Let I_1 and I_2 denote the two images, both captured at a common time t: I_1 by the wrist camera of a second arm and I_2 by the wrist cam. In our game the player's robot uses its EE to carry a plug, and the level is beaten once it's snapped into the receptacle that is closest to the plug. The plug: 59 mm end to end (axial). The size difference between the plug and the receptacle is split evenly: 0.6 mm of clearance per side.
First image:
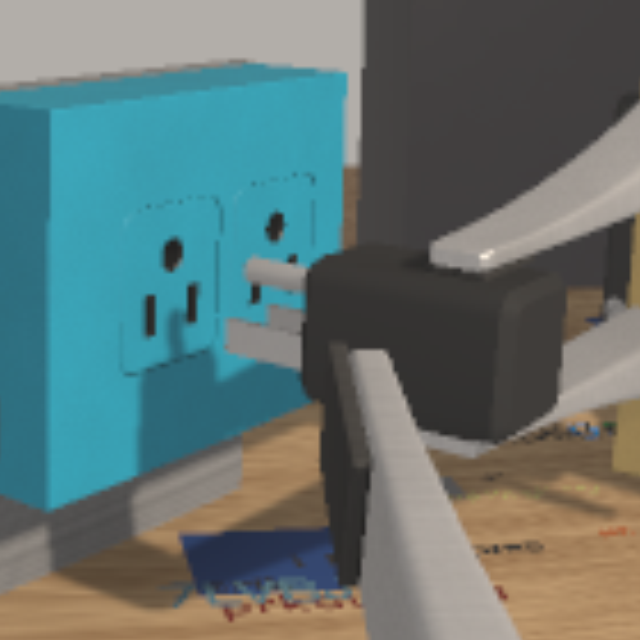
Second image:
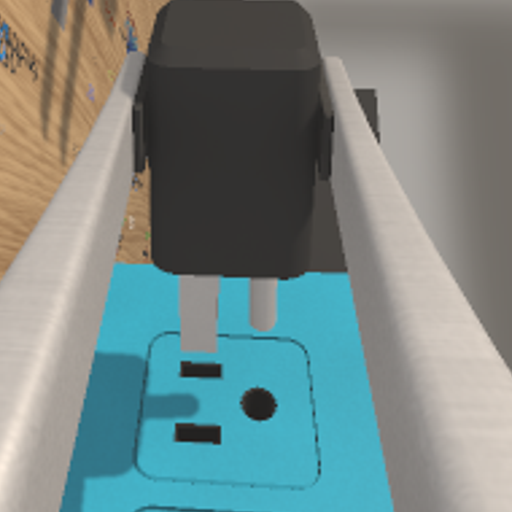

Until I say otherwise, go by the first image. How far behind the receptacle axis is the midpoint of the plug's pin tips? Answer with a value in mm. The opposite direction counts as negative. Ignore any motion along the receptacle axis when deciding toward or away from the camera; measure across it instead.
-0.4
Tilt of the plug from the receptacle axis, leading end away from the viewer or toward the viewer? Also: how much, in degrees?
0 degrees
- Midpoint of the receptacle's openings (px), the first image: (171, 284)
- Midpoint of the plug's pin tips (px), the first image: (248, 300)
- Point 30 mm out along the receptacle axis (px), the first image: (302, 311)
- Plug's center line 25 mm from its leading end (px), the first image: (364, 324)
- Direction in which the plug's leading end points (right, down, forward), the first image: [-0.73, -0.08, 0.68]
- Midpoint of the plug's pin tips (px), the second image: (229, 321)
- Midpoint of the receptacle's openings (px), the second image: (227, 401)
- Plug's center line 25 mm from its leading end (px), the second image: (230, 203)
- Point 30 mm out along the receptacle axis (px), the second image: (229, 269)
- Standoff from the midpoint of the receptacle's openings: 18.4 mm
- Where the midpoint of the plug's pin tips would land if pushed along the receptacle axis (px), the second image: (227, 400)
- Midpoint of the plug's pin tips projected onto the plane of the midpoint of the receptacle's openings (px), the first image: (170, 283)
